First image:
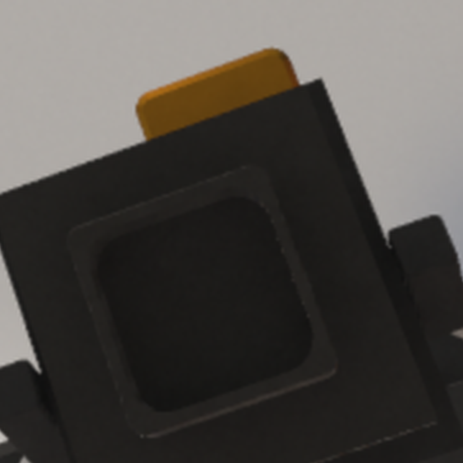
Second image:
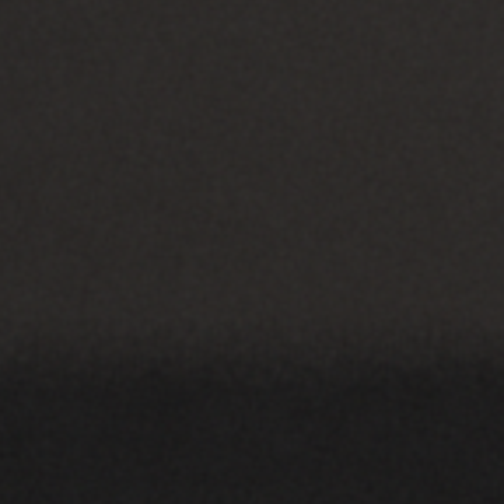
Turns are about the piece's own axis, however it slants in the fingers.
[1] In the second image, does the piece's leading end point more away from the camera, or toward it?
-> away

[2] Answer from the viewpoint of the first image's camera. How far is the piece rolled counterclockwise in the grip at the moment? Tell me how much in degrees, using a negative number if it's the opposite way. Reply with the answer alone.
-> 0
